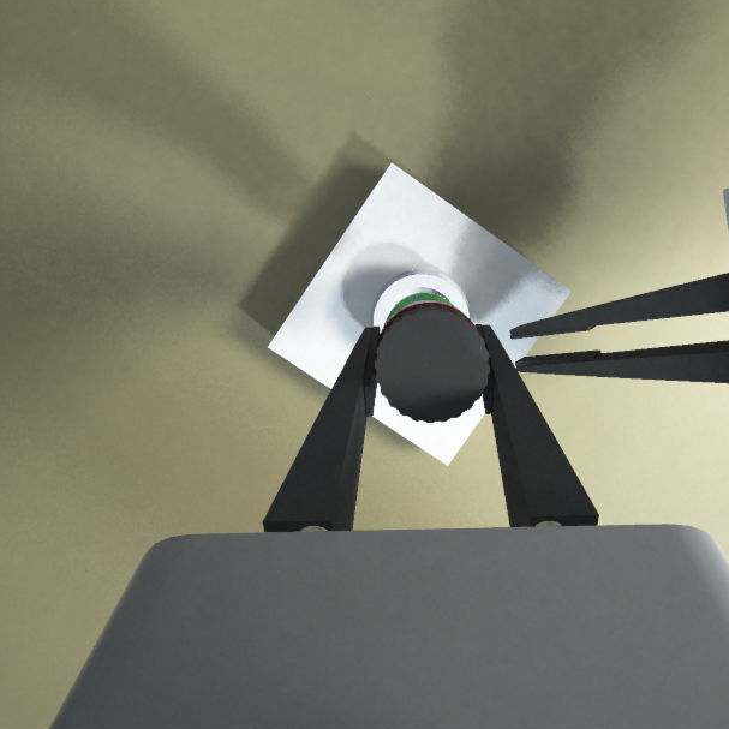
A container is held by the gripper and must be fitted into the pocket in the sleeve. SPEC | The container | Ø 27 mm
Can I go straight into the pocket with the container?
Yes. It's lined up and straight, so slide it straight in.

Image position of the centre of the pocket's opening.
[421, 322]

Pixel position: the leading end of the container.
[423, 330]

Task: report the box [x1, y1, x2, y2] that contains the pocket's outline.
[386, 287, 457, 357]

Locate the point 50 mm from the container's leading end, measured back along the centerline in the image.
[429, 352]

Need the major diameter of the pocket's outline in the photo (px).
71 px

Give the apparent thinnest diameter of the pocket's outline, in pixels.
70 px

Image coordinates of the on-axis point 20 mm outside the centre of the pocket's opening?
[423, 327]

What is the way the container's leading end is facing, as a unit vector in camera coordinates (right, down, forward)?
[-0.04, -0.11, 0.99]

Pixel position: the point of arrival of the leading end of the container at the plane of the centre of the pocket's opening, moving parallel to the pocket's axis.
[421, 322]

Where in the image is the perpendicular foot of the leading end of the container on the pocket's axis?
[424, 331]
